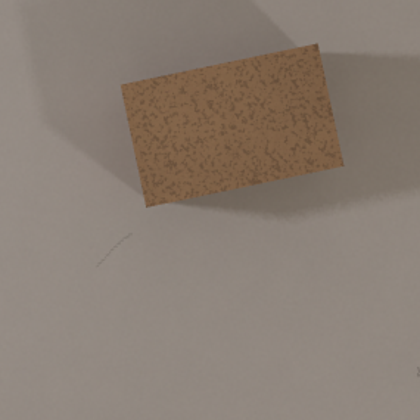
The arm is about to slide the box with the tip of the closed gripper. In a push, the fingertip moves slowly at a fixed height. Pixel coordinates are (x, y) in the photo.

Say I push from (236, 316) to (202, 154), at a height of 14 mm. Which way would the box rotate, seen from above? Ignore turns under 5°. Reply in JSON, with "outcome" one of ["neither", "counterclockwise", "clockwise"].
{"outcome": "clockwise"}

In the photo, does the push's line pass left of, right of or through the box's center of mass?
Left of it

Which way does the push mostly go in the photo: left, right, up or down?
up
